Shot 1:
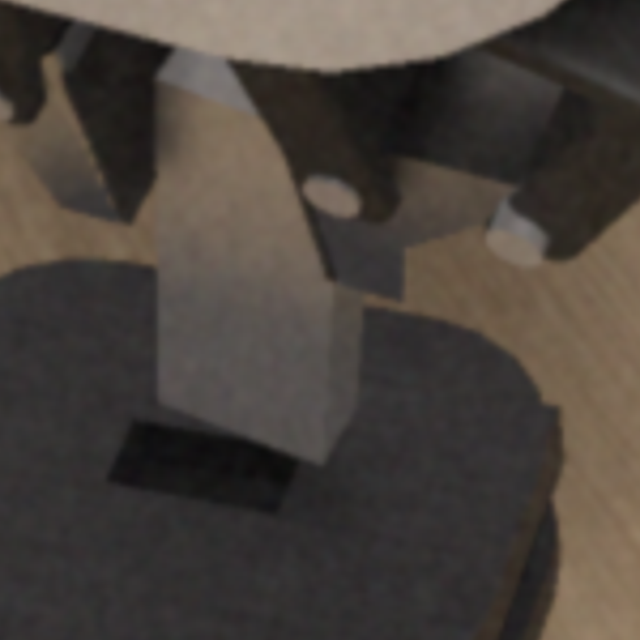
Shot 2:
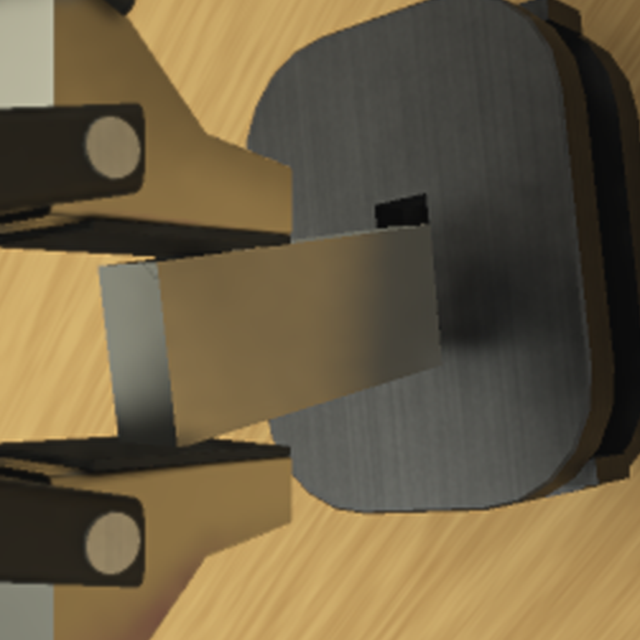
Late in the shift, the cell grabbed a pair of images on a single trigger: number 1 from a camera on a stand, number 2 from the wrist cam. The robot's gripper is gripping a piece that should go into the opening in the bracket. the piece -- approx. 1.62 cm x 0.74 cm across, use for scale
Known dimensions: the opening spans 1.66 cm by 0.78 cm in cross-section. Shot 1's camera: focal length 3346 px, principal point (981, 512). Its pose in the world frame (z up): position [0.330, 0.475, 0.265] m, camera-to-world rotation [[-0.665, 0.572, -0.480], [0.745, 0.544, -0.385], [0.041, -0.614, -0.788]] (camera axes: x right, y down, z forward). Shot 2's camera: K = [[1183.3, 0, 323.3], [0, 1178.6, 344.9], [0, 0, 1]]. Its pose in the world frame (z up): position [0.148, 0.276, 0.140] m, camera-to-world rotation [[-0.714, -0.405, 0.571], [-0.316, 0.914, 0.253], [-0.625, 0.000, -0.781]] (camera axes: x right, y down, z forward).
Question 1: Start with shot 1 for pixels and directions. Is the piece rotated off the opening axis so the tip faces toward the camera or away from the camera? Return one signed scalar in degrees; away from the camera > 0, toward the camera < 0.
4

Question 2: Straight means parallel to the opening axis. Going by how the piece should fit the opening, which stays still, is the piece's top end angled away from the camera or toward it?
The top end is angled 4 degrees toward the camera.

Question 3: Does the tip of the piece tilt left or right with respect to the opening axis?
Left

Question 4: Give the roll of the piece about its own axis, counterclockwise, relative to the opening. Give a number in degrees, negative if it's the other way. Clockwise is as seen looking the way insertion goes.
-7

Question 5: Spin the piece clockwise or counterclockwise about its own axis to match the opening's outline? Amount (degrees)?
Counterclockwise, 7 degrees

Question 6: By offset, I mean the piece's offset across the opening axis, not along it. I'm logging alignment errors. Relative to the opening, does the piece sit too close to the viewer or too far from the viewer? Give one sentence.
It sits too far from the viewer.

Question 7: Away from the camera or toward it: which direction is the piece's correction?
Toward the camera.
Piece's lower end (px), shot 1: (257, 404)
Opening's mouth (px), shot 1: (204, 466)
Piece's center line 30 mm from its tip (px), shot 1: (264, 190)
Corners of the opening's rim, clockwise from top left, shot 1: (133, 418), (304, 450), (277, 515), (104, 482)
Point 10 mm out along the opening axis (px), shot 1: (189, 397)
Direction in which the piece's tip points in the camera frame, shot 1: [-0.19, 0.58, 0.79]
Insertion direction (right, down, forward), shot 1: [-0.04, 0.61, 0.79]
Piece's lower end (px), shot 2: (409, 296)
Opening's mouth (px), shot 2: (406, 265)
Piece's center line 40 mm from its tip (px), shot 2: (164, 350)
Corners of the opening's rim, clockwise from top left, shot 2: (374, 204), (426, 192), (439, 329), (386, 336)
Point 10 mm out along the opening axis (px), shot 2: (356, 261)
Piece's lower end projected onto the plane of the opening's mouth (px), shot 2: (436, 297)
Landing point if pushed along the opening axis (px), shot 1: (265, 443)
